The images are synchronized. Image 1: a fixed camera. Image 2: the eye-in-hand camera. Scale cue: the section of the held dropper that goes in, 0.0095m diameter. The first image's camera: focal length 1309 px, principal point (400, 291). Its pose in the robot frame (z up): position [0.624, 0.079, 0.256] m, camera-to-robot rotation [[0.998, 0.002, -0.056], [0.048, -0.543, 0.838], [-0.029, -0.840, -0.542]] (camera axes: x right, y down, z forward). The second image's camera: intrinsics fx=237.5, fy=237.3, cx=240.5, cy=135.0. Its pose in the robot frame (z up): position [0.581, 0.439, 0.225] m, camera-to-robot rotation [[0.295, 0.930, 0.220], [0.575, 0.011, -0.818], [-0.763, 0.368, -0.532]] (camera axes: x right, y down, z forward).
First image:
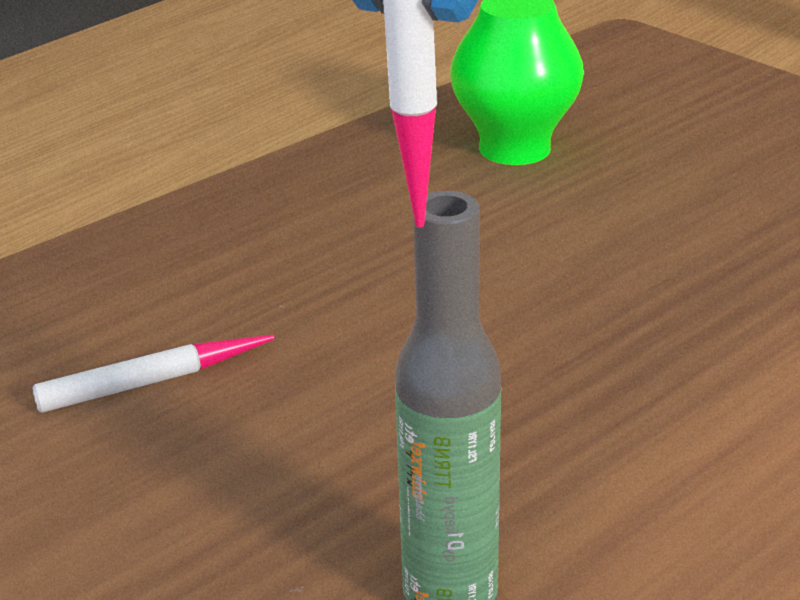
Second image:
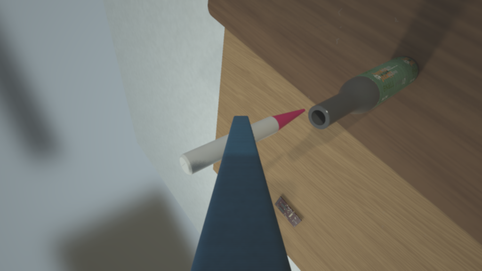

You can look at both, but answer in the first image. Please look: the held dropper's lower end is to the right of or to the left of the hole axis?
Left

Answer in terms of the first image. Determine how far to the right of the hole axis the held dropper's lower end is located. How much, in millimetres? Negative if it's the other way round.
-6.1

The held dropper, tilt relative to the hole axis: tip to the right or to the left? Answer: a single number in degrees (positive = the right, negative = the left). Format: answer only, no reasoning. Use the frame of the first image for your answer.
1

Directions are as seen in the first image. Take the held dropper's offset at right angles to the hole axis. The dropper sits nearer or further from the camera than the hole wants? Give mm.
Nearer, 9.0 mm.

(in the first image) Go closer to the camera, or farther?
Farther.

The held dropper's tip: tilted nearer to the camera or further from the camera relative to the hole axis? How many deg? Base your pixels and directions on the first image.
1 deg nearer
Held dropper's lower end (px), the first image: (419, 224)
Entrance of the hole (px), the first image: (446, 205)
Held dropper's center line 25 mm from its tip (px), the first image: (414, 124)
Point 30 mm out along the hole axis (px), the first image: (444, 87)
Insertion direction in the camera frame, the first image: [0.03, 0.84, 0.54]
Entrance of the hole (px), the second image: (318, 117)
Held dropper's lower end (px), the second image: (304, 110)
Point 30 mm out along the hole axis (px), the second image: (286, 135)
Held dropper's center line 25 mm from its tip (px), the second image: (277, 122)
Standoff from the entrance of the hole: 0.2 mm
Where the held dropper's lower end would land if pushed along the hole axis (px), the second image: (304, 109)
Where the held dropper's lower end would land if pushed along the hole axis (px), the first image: (419, 225)
